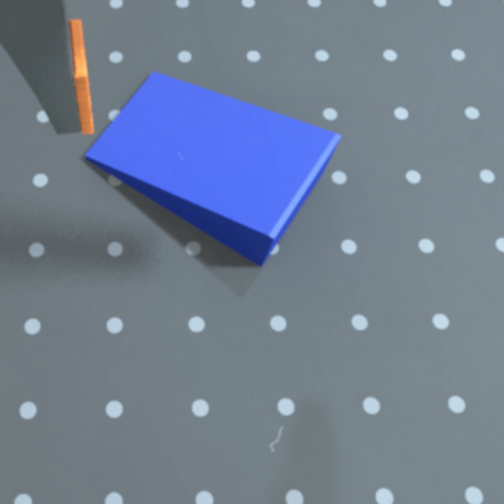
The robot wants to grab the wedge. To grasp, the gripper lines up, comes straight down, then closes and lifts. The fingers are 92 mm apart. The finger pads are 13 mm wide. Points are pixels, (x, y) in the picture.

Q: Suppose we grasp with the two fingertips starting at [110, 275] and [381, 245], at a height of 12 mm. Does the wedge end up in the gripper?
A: No
